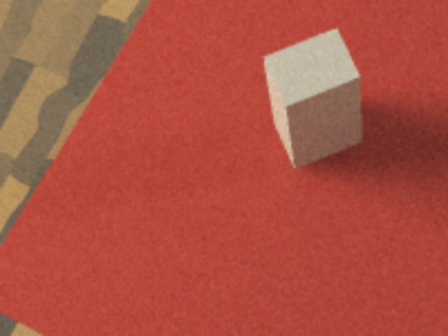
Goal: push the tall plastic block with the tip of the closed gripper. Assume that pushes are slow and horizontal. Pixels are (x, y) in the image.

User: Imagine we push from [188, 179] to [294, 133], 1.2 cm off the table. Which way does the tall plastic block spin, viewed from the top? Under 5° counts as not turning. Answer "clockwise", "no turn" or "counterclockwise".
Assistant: no turn

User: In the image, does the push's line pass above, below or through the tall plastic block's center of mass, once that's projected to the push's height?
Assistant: Through it

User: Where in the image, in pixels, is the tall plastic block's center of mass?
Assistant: [314, 101]
